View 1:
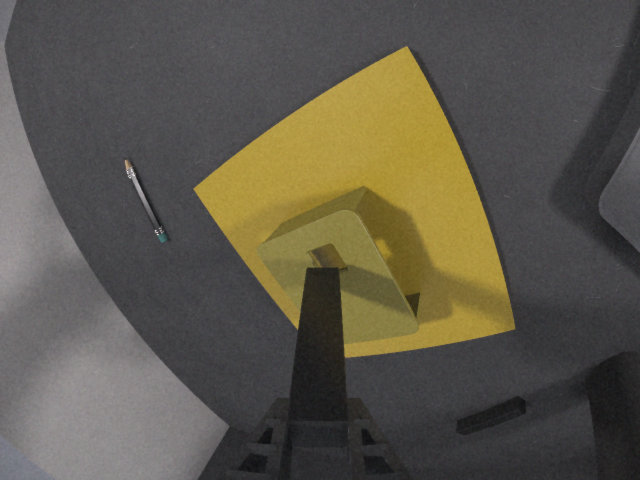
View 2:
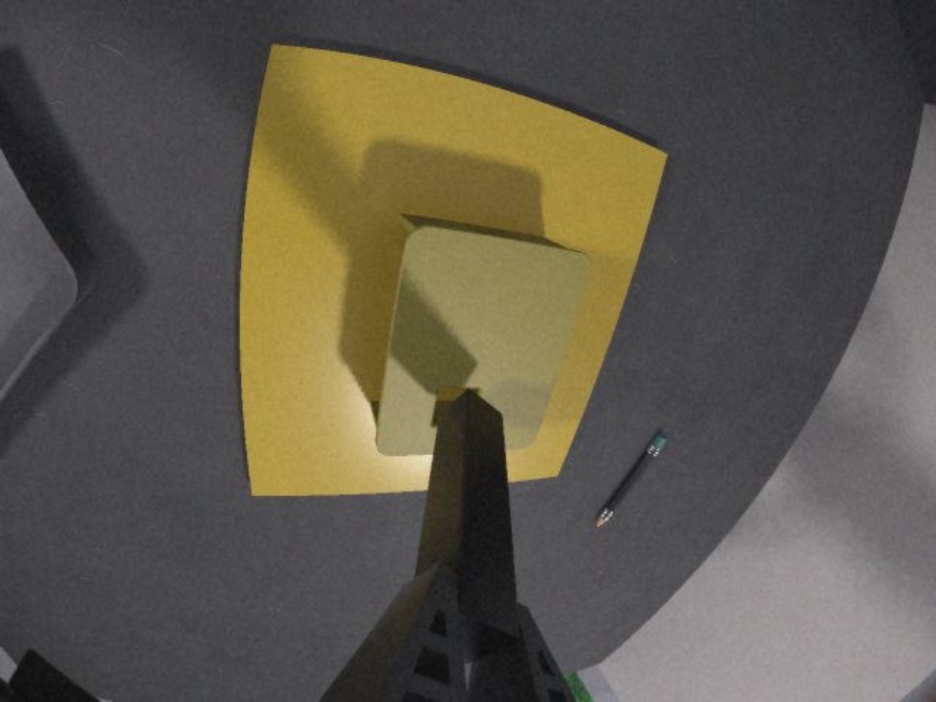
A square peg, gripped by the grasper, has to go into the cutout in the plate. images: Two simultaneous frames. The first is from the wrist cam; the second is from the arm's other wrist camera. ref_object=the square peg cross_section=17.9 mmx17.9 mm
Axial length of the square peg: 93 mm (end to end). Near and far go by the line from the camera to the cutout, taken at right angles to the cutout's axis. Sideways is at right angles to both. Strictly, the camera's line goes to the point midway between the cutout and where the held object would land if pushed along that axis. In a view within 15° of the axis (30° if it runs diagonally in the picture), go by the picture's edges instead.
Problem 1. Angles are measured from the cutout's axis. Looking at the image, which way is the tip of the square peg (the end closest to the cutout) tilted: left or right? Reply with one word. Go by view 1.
left
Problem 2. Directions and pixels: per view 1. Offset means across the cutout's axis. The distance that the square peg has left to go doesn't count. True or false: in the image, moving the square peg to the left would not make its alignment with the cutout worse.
True
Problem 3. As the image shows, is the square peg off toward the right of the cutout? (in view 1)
Yes
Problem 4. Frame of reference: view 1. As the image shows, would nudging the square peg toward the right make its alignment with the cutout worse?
Yes
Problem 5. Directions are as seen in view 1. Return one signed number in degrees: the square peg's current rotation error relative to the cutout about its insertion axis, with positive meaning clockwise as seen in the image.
30
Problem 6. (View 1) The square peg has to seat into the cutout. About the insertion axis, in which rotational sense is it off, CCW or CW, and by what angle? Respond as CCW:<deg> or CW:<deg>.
CW:30
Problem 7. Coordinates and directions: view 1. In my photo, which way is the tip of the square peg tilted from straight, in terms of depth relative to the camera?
Away from the camera
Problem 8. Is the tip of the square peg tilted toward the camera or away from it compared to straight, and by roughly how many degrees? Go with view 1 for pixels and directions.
Away from the camera, 18°
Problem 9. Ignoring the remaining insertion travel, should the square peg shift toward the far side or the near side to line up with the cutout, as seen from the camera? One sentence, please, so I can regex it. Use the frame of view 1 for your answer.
It should shift toward the near side.
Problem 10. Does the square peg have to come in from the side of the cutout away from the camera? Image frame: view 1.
Yes
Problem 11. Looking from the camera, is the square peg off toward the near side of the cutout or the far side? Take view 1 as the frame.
Far side
